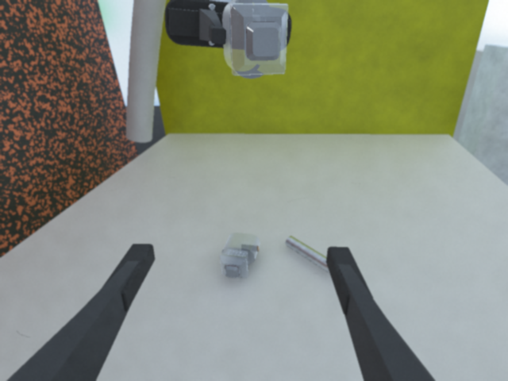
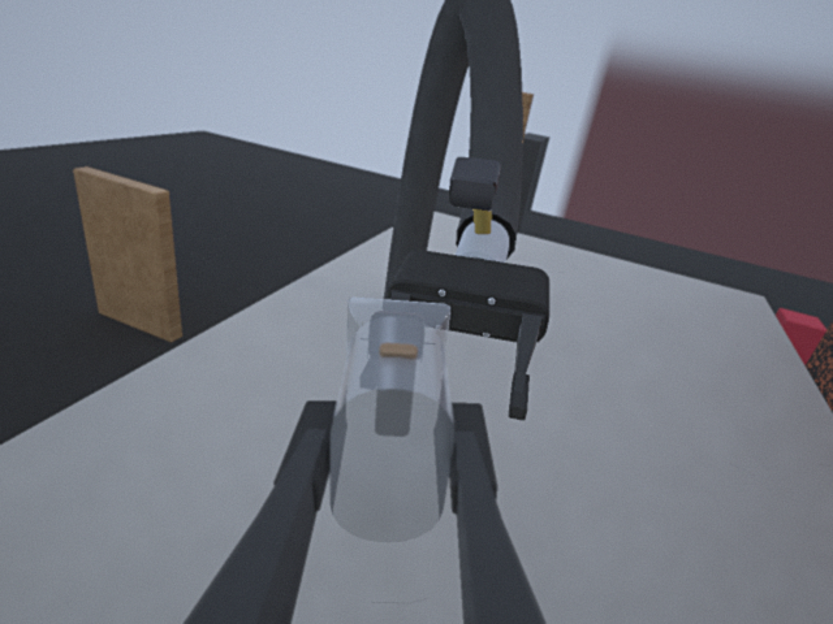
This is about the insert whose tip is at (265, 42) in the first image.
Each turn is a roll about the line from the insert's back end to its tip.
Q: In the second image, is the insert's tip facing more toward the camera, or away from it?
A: Away
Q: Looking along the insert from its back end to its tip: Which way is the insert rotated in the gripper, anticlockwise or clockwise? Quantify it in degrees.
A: 5° clockwise
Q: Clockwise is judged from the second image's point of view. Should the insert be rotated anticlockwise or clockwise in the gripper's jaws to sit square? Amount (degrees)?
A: 5° anticlockwise
